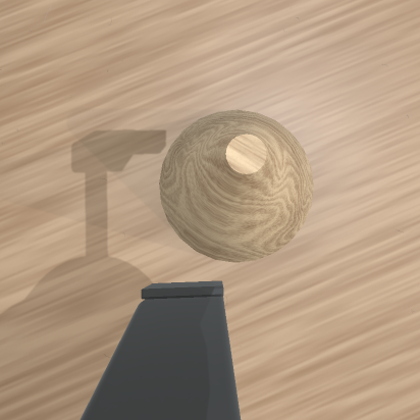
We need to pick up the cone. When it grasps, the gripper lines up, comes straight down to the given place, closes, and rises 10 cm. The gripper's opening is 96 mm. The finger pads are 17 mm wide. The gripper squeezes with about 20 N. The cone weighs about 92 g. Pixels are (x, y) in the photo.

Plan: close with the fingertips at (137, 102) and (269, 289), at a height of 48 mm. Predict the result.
It slips out as the fingers close.
